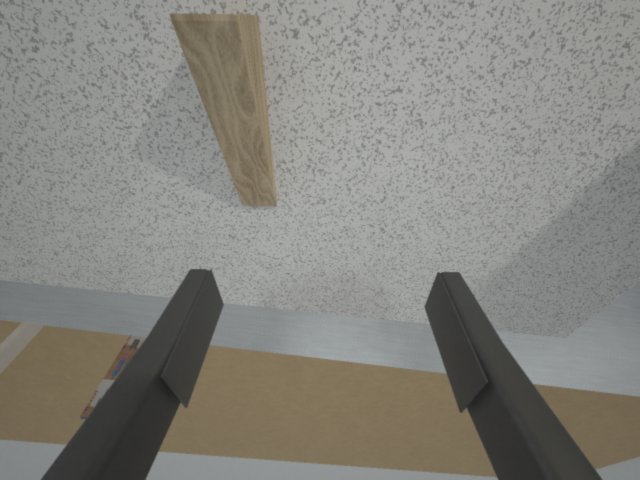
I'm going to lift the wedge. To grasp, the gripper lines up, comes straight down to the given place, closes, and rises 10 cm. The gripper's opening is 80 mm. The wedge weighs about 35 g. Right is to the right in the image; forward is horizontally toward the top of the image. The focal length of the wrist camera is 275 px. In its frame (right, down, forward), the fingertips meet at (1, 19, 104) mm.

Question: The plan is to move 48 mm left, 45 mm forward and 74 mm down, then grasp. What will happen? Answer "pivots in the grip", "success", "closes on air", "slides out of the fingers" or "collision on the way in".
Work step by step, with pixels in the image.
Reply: Open fingertips: (145, 109) and (309, 110)
Their height above the table: 27 mm
Way in: clear.
The fingers overlap it by 5 mm from their tips.
Width at the pads: 24 mm
Once gripped, the pads press on it head-on.
Weight: about 35 g
Center of mass: (239, 106), 6 mm horizontally from the middle of where it's gripped
The pads can hold that.
Answer: success

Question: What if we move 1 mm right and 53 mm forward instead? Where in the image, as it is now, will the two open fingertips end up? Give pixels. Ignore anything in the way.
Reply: (173, 149) and (487, 150)

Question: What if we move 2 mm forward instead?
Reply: (217, 284) and (431, 287)

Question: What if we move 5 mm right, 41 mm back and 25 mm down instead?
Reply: (259, 303) and (407, 305)
